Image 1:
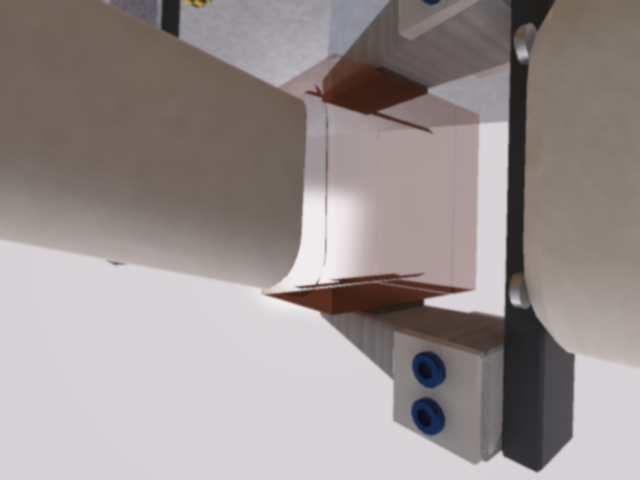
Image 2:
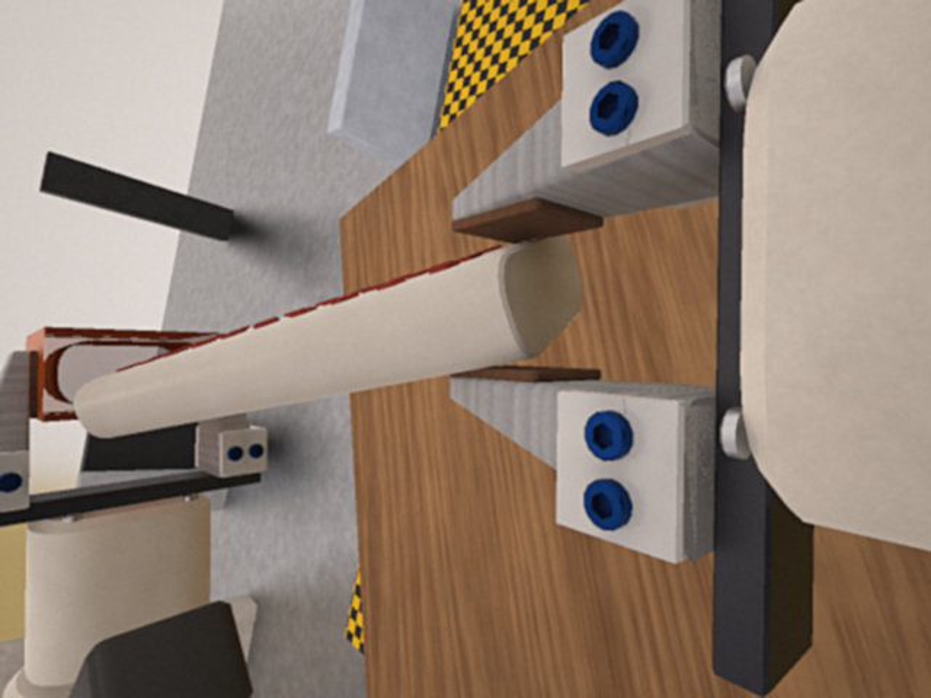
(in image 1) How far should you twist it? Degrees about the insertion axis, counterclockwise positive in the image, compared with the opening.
-21

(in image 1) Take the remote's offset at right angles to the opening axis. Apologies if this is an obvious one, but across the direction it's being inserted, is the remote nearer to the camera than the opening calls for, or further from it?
nearer

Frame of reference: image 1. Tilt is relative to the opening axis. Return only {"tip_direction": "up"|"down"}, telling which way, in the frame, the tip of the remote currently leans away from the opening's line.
{"tip_direction": "down"}

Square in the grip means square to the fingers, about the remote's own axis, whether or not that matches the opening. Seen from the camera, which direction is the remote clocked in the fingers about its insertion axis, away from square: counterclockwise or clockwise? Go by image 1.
counterclockwise

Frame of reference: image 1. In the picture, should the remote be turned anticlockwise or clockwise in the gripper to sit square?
clockwise

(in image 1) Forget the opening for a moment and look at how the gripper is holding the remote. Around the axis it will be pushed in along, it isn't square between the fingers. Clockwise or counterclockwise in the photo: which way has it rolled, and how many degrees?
counterclockwise, 19 degrees

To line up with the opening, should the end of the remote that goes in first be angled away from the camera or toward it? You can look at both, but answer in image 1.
away
